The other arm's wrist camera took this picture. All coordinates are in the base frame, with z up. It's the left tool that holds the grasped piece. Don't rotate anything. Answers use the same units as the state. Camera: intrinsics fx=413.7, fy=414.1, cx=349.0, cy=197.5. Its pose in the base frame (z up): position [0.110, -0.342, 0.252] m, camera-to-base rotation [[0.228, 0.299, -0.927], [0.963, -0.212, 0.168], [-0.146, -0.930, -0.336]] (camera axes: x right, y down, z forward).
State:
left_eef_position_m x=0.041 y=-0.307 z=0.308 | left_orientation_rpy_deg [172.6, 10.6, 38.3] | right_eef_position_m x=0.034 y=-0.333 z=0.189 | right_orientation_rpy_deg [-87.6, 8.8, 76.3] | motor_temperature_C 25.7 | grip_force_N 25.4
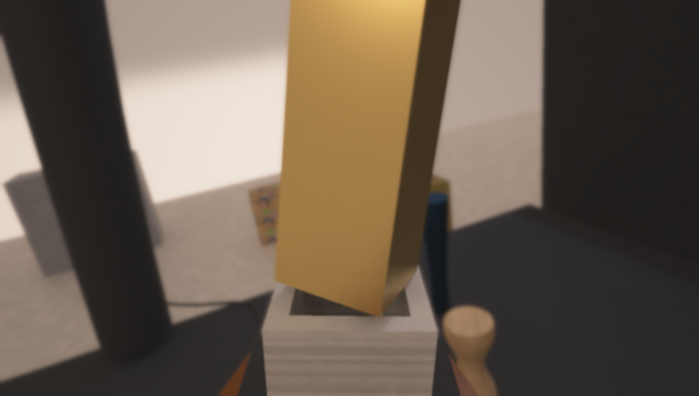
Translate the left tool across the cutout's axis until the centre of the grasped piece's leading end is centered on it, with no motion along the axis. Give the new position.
x=0.041 y=-0.307 z=0.308

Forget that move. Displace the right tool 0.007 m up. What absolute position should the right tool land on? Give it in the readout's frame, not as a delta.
x=0.034 y=-0.333 z=0.196
